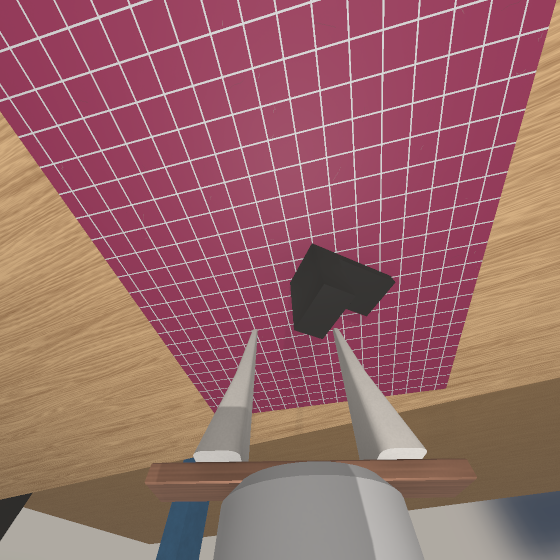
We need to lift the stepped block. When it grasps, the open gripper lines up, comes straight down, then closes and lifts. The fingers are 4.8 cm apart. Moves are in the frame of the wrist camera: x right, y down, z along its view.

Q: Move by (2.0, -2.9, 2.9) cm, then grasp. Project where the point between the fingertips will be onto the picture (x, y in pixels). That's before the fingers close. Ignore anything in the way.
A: (319, 283)

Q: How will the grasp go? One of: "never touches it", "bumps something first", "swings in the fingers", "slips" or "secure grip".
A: secure grip

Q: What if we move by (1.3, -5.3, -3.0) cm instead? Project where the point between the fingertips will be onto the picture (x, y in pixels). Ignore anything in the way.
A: (325, 239)

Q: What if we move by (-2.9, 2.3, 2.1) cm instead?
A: (253, 356)

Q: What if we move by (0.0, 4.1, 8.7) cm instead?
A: (289, 352)

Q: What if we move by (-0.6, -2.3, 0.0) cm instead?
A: (286, 293)

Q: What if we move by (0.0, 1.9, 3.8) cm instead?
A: (292, 343)

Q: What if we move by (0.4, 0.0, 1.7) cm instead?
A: (299, 325)

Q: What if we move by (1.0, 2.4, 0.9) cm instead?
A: (308, 362)
